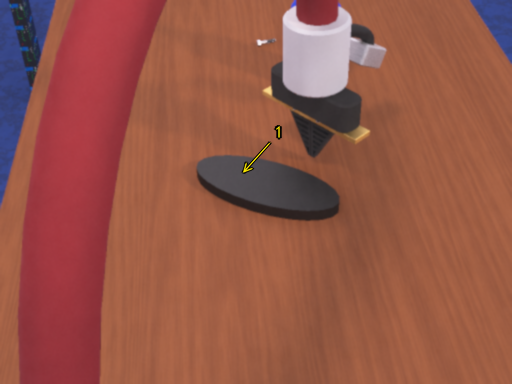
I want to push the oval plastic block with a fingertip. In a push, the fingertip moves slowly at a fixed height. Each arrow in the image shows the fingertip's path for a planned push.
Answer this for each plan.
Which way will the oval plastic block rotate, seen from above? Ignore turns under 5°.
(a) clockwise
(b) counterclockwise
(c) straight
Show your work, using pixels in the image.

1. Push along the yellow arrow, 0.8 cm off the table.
Center of mass: (266, 186)
Path: (269, 143) to (243, 171)
Looking along the push, its line passes 3.2 cm right of the center of mass.
Pushing on the right turns it counterclockwise.
Answer: b
